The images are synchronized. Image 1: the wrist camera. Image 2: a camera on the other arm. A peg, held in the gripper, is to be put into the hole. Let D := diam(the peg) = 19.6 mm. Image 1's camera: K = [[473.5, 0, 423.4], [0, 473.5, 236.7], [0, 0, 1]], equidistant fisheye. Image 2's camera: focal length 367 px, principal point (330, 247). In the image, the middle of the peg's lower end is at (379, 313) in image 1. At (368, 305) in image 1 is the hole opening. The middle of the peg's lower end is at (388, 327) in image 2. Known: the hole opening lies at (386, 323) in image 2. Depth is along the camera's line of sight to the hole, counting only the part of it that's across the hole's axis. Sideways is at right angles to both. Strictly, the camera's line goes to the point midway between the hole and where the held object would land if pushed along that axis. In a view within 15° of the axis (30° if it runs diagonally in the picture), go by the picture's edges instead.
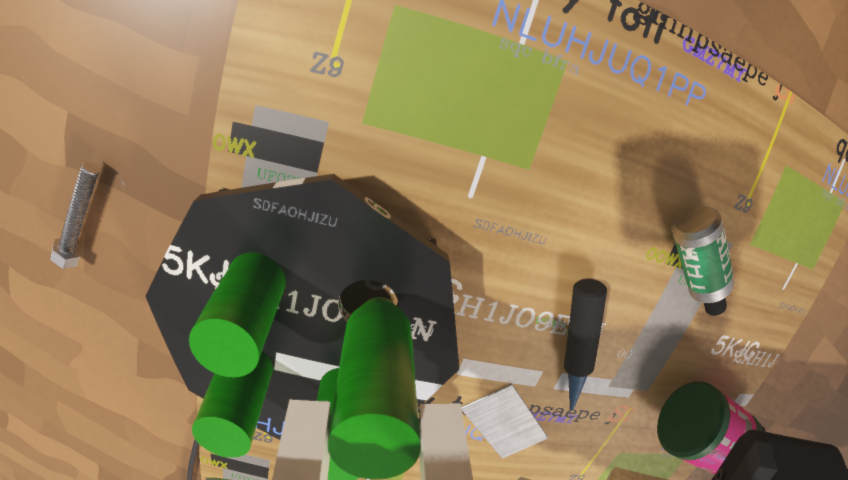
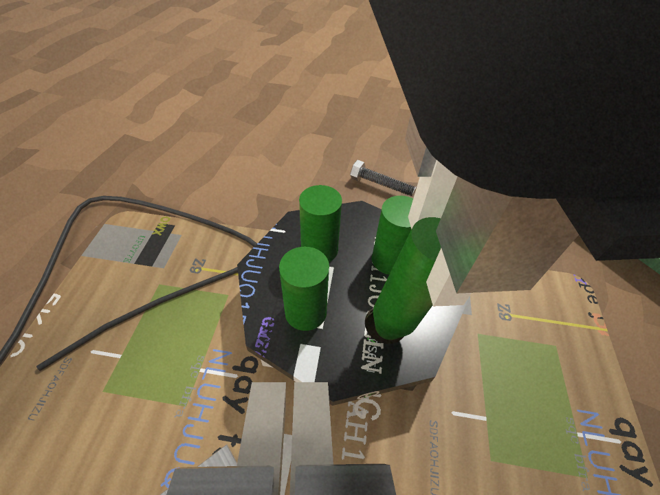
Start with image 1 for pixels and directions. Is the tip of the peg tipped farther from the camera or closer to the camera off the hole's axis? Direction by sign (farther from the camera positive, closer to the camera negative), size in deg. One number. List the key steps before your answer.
Tip at (379, 313)
50 mm back along its center line: (375, 413)
If it were straight, that would be at (375, 430)
The difference has a component of 16.6 px closer to the camera
At about 2.83 px/mm, that's 16.6 / 2.83 = 5.9 mm
Its tail end leans asin(5.9 / 50) = 7° that way, so its tip points farther from the camera
Final answer: +7

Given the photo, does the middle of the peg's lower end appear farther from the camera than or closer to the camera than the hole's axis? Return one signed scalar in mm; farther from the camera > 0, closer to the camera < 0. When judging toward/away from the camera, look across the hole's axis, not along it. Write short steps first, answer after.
Image 1: tip at (379, 313), hole at (368, 305)
Image 2: tip at (388, 327), hole at (386, 323)
Let g be the gap along the axis, d the offset away from image 1's camera, and s the offset to the right in image 1
s ≈ 3.8 mm
In image 1 it looks 2.2 mm out along the axis: 0.55 g + 0.83 d - 0.02 s = 2.2
In image 2 it looks -1.3 mm out along the axis: 0.48 g - 0.35 d - 0.81 s = -1.3
Solving: g = 3.8 mm, d = 0.2 mm
Final answer: +0.2
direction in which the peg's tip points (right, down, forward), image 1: [-0.06, -0.31, 0.95]
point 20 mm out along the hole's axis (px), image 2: (393, 302)
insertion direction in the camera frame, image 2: [-0.03, 0.62, 0.78]
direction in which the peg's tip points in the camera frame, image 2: [-0.15, 0.62, 0.77]
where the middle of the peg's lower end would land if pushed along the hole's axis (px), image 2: (386, 331)
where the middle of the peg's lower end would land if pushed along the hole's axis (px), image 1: (379, 306)

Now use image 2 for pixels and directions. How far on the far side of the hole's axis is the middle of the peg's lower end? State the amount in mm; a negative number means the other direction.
-3.5

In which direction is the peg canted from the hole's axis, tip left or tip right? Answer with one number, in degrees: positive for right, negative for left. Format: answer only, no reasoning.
-6

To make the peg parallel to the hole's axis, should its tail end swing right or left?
left

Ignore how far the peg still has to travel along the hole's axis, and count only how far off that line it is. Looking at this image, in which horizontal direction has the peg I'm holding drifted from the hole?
To the right.
